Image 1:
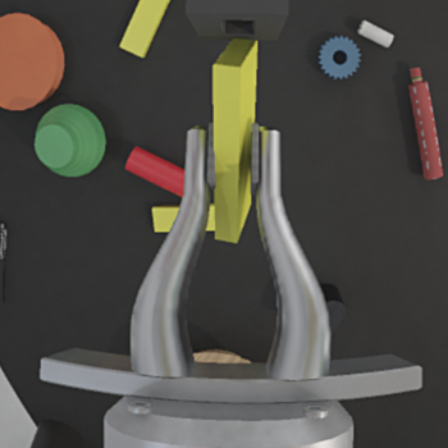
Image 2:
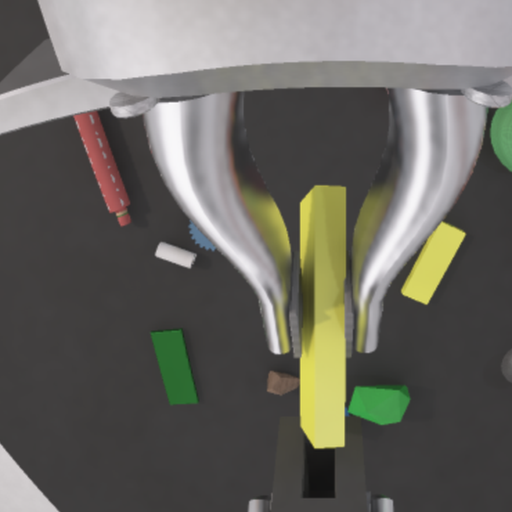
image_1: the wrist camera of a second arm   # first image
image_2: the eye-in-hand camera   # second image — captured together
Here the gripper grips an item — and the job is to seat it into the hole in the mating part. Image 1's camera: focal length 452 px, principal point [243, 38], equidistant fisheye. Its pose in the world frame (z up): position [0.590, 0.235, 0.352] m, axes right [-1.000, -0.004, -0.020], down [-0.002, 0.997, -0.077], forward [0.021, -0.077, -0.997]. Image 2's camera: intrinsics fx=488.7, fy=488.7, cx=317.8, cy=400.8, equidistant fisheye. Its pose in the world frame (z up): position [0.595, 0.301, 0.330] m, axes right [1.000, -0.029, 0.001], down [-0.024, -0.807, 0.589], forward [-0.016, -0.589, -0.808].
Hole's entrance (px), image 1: [238, 28]
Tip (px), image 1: [236, 51]
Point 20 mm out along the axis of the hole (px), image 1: [237, 116]
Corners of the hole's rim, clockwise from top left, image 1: [221, 20], [254, 20], [252, 35], [225, 35]
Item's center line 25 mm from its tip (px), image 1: [235, 140]
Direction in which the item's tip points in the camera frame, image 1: [0.02, -0.94, -0.34]
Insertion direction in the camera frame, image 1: [0.01, -0.99, 0.17]
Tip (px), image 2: [320, 436]
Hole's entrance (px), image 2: [319, 464]
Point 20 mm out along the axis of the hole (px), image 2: [316, 397]
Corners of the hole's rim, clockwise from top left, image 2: [305, 435], [334, 434], [335, 496], [303, 497]
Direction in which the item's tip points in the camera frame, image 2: [0.00, 0.98, 0.21]
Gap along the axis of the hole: 5 mm
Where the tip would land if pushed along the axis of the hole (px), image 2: [321, 450]
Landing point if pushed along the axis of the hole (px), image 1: [237, 32]
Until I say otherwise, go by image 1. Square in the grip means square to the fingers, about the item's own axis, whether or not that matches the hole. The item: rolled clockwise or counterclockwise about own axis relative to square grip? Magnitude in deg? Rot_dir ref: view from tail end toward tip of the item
12.6° counterclockwise
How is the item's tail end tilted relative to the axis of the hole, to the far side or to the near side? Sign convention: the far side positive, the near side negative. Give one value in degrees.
29.2
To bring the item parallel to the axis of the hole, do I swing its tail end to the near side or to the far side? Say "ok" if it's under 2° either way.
Near side
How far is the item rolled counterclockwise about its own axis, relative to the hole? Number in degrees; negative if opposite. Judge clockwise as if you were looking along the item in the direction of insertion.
12.4
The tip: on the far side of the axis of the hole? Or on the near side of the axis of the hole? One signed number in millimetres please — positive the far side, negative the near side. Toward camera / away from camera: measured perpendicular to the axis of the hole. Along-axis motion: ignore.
4
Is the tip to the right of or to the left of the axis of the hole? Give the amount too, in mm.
0 mm
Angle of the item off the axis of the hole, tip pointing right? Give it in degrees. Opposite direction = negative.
0.7
